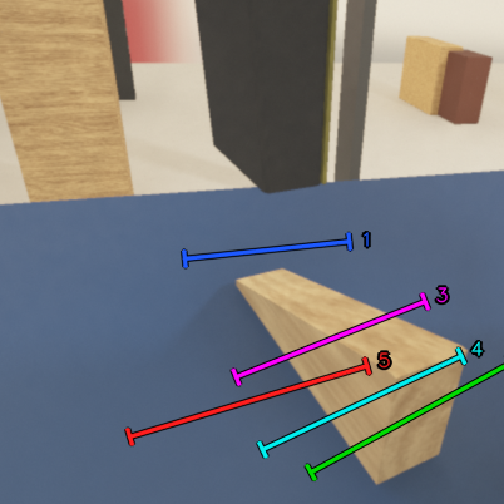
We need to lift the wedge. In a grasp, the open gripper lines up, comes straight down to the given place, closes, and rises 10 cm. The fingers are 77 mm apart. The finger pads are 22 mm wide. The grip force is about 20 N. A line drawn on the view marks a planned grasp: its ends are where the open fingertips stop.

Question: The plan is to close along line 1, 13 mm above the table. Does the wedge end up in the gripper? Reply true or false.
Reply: false
